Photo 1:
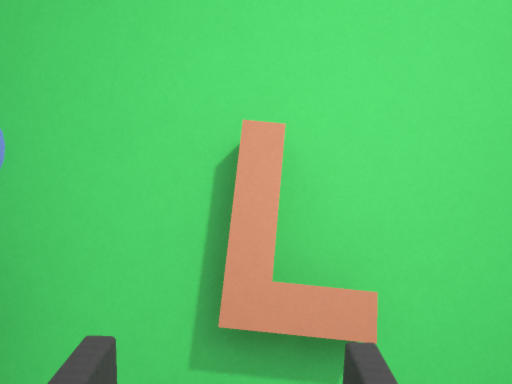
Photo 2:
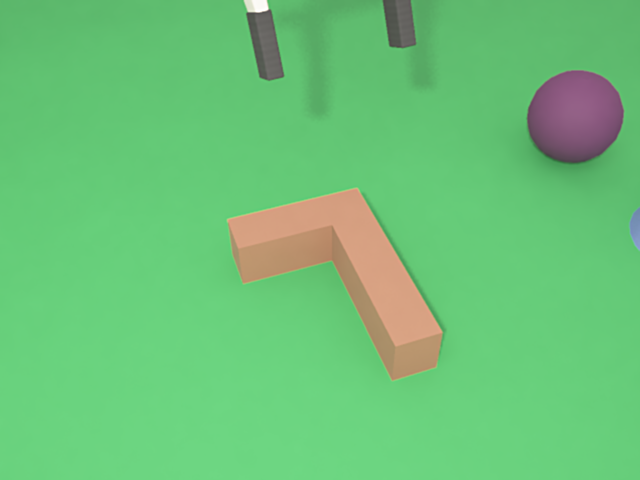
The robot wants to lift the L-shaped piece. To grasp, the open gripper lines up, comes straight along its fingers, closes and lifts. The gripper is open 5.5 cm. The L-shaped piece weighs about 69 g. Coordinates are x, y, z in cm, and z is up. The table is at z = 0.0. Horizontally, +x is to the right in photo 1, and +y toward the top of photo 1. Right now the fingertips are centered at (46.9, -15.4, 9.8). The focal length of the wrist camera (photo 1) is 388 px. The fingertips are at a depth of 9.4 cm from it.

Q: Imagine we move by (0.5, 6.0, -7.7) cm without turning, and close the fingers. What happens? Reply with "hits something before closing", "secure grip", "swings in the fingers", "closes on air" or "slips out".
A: secure grip
